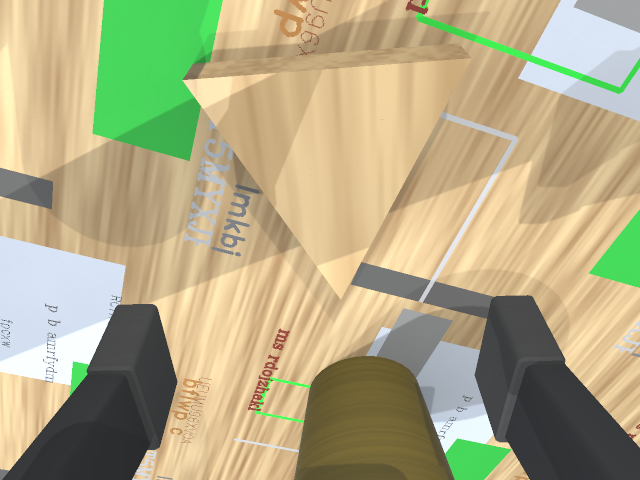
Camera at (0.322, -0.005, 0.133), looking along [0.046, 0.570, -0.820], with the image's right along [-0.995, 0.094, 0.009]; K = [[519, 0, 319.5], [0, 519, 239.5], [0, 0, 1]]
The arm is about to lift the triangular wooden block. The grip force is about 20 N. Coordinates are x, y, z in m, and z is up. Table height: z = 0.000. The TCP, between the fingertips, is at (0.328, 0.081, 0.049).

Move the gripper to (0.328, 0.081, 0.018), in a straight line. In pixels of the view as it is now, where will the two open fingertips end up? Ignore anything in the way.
(194, 262) and (451, 256)

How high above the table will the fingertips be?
0.018 m

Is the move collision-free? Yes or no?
Yes
